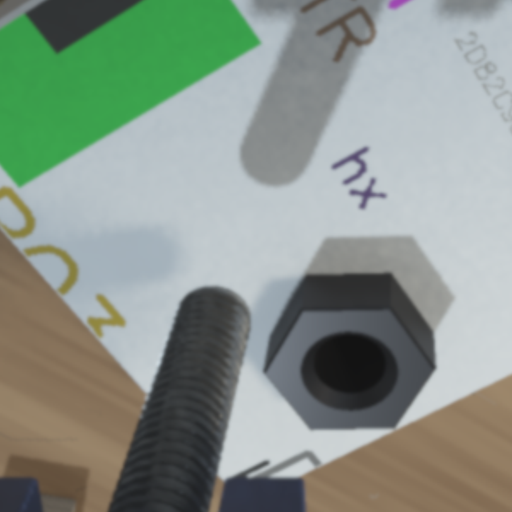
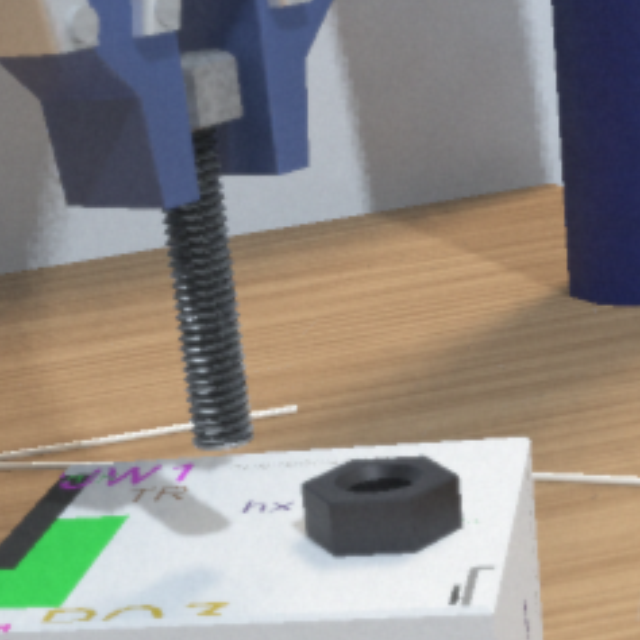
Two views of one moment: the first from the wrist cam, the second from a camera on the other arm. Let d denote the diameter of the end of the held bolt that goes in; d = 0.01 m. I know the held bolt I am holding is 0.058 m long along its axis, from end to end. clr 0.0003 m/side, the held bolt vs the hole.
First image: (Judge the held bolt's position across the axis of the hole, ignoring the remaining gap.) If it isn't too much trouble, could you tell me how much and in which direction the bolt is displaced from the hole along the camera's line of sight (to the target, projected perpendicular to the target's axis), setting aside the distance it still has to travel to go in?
13.1 mm toward the camera

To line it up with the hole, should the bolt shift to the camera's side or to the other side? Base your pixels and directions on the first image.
the other side

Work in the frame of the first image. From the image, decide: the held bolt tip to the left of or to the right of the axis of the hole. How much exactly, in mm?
19.4 mm left

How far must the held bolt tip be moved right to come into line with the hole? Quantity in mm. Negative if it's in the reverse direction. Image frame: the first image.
19.4

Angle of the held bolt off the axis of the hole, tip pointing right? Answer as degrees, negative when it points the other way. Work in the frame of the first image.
0.0

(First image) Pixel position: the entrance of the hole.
[349, 371]

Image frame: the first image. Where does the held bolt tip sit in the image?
[214, 315]

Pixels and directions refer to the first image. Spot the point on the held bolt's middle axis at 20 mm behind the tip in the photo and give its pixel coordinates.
[184, 422]

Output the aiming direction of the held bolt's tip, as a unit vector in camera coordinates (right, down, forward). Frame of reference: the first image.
[0.00, -0.39, 0.92]

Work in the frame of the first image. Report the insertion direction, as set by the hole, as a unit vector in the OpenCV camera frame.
[0.00, -0.39, 0.92]

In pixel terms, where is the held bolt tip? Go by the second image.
[224, 441]

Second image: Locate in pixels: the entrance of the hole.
[378, 478]

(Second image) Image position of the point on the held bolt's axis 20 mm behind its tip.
[207, 315]

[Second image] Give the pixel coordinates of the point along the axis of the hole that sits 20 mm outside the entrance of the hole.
[366, 354]

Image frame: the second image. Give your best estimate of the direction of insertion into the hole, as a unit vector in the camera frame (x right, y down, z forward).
[0.13, 0.91, 0.39]

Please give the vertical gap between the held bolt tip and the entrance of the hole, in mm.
9.2

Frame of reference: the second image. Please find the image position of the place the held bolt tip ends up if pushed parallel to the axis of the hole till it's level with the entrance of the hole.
[231, 498]

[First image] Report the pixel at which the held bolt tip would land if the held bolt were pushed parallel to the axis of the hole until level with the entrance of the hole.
[225, 276]
